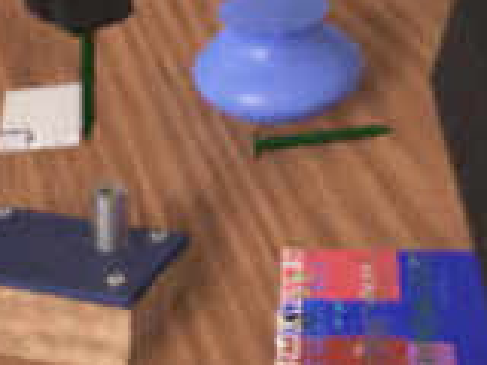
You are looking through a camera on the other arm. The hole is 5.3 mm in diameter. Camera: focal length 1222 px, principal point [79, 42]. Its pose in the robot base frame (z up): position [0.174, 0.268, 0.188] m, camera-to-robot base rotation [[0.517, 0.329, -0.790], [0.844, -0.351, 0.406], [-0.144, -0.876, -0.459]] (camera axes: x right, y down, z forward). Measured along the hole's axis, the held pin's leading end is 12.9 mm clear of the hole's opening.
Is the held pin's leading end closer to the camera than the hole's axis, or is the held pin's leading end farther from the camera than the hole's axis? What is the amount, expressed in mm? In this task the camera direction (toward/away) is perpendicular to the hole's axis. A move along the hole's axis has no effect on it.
2 mm closer
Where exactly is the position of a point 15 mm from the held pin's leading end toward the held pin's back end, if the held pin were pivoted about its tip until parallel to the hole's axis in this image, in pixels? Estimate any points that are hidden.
[85, 79]
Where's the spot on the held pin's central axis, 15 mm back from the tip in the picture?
[88, 82]
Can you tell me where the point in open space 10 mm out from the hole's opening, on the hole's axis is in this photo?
[108, 149]
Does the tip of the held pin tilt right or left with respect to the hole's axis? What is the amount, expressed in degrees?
3° left
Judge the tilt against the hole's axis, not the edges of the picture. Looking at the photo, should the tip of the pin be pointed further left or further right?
It should be pointed further right.
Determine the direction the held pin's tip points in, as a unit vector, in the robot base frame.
[0.01, -0.18, -0.98]
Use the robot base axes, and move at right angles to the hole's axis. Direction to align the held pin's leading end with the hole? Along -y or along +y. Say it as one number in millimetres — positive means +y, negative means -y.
5
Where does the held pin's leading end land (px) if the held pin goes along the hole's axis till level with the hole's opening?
[90, 194]
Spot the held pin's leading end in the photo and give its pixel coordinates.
[87, 142]
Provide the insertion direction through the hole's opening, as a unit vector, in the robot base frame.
[0.13, -0.20, -0.97]
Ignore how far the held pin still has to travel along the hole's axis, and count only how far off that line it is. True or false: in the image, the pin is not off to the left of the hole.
False
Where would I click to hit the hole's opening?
[109, 189]
